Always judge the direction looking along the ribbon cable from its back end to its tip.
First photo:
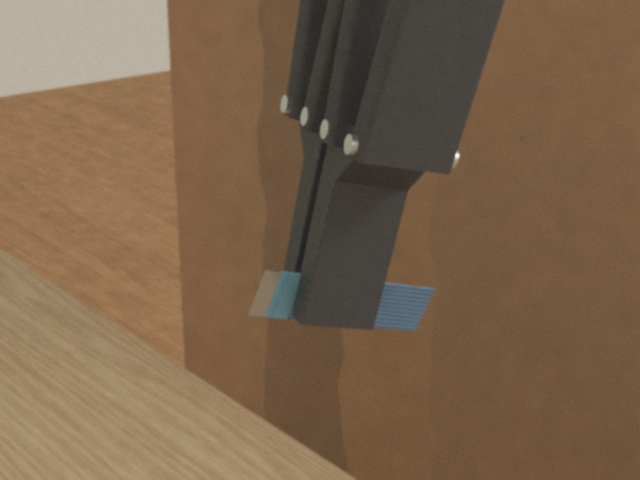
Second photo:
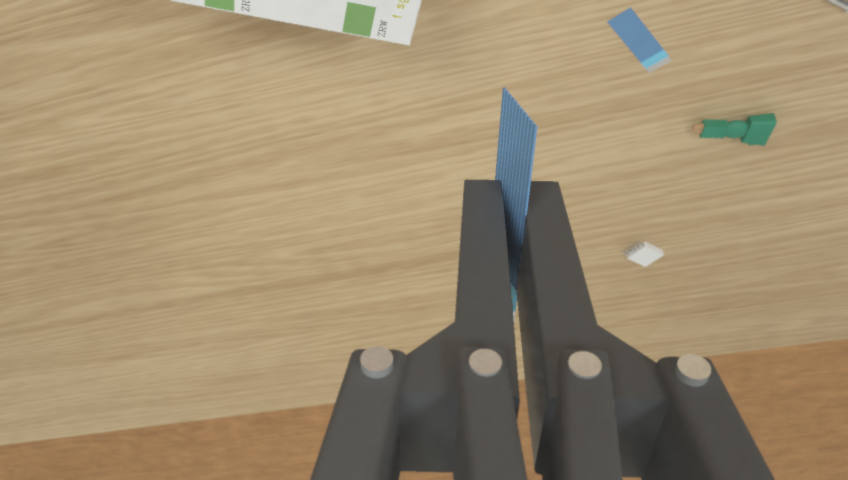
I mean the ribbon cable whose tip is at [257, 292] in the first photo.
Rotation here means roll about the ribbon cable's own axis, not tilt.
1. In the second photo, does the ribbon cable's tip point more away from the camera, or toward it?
Away
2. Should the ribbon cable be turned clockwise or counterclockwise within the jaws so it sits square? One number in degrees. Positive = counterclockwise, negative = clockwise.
-19
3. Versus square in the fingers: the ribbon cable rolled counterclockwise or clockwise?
Counterclockwise
